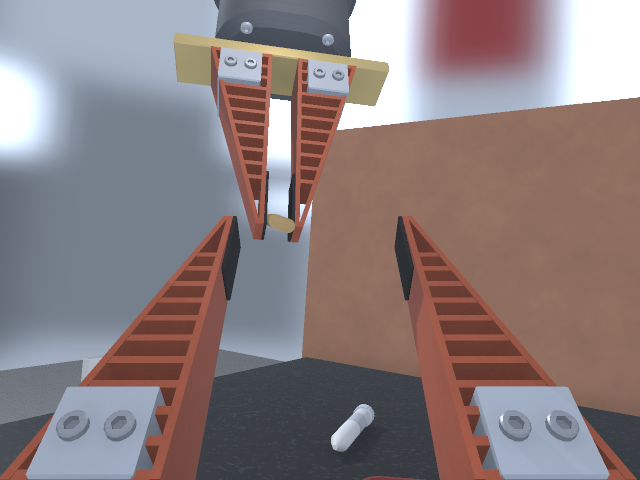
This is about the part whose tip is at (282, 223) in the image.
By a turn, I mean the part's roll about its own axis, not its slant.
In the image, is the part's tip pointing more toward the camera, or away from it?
toward

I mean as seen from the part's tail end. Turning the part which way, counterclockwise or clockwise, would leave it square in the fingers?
clockwise
